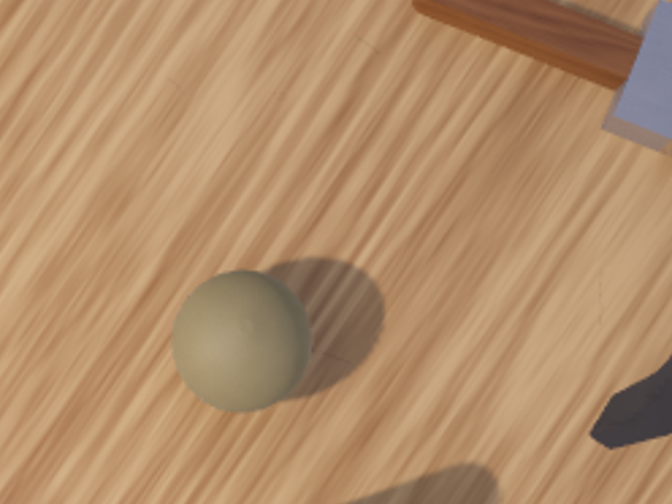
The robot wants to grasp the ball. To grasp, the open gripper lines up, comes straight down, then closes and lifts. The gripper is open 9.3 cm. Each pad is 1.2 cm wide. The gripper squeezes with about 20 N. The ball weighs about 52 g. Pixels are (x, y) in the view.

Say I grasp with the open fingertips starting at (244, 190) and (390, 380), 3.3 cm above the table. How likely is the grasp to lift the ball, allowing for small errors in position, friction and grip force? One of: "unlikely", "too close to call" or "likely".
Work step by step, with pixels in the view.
Way in: clear.
Between the pads: nothing. They close 0.3 cm to the side of it.
Answer: unlikely
